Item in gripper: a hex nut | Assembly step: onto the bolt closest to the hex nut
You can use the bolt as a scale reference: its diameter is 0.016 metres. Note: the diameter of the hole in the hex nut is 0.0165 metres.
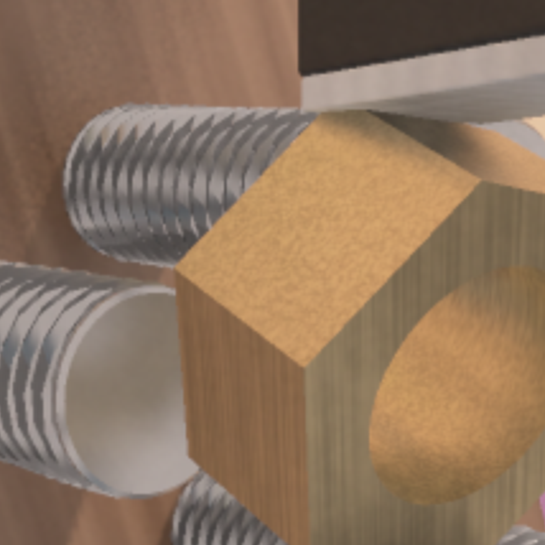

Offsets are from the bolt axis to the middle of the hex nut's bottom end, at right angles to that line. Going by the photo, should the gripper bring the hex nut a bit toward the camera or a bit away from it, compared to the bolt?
A bit toward the camera, 2.6 mm.
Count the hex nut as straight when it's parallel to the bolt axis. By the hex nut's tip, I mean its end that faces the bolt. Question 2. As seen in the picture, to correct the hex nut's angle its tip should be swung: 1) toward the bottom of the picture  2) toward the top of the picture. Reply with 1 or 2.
1
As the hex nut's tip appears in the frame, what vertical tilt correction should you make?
Tip tilted down
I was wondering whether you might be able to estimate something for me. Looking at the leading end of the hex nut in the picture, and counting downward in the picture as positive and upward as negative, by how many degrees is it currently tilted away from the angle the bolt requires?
-20°
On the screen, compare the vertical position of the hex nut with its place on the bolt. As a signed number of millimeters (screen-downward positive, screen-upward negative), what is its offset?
-9.2 mm
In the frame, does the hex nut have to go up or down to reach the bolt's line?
It has to go down in the frame.
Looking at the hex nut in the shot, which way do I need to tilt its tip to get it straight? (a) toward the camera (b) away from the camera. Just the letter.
b
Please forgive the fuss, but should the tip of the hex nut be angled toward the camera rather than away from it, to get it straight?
No
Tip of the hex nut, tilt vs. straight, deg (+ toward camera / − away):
7°
